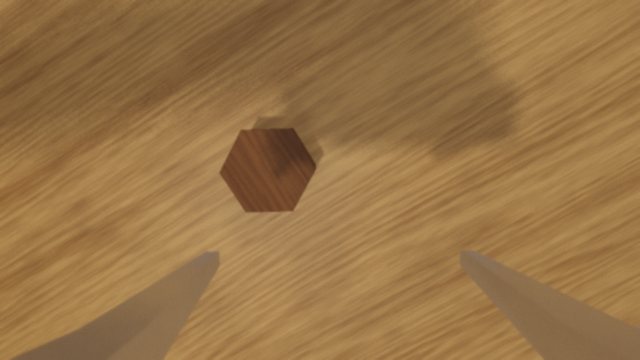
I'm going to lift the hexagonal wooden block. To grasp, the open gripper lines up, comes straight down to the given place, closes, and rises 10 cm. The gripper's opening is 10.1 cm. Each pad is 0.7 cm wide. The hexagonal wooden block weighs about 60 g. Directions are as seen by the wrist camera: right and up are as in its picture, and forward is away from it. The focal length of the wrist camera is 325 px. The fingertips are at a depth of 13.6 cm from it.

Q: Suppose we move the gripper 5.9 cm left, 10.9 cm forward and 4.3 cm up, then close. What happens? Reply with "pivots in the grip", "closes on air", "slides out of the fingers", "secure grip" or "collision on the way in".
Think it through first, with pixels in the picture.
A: Open fingertips: [186, 165] and [320, 165]
Their height above the table: 1.1 cm
Way in: clear.
The fingers overlap it by 2.5 cm from their tips.
Width at the pads: 6.5 cm
Once gripped, the pads press on it head-on.
Weight: about 60 g
Center of mass: [271, 168], 0.1 cm horizontally from the middle of where it's gripped
The pads can hold that.
Answer: secure grip
